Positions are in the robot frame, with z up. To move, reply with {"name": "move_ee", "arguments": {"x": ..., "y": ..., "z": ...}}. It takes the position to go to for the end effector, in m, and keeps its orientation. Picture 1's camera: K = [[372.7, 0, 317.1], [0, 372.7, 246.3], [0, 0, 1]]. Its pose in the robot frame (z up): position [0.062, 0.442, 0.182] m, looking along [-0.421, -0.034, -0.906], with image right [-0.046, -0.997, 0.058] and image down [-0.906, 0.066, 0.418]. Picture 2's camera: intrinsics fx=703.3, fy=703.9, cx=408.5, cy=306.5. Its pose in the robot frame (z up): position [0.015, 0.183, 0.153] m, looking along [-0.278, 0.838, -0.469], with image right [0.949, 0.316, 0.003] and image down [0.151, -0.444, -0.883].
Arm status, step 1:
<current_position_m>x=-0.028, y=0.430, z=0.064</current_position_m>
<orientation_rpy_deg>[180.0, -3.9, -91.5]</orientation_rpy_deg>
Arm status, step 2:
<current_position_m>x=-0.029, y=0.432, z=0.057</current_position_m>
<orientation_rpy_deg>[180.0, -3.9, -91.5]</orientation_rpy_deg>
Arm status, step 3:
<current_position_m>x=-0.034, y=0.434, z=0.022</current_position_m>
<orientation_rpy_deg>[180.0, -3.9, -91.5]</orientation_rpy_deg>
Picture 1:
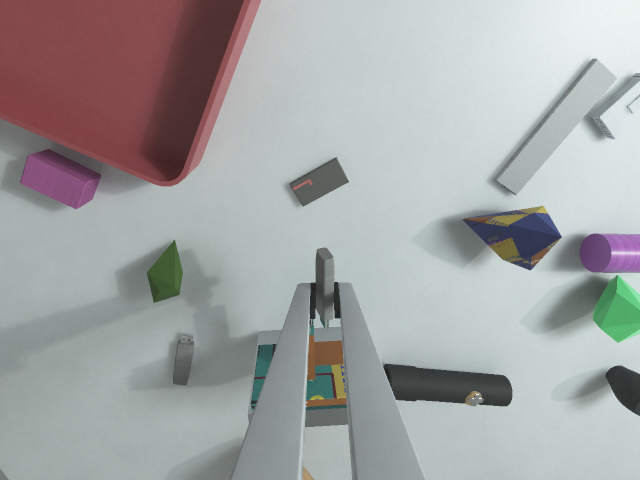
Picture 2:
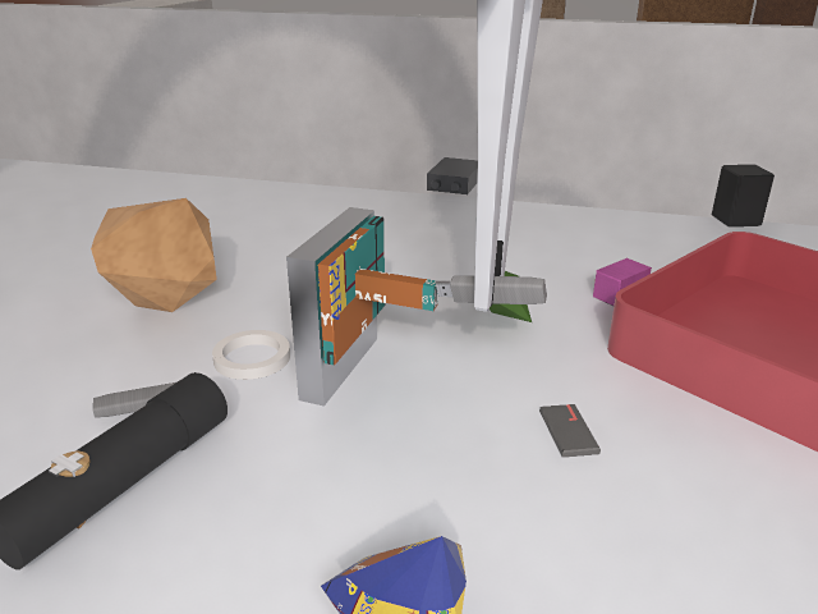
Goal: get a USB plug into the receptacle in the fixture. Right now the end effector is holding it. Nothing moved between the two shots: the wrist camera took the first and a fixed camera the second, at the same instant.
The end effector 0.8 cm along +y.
{"name": "move_ee", "arguments": {"x": -0.034, "y": 0.442, "z": 0.022}}
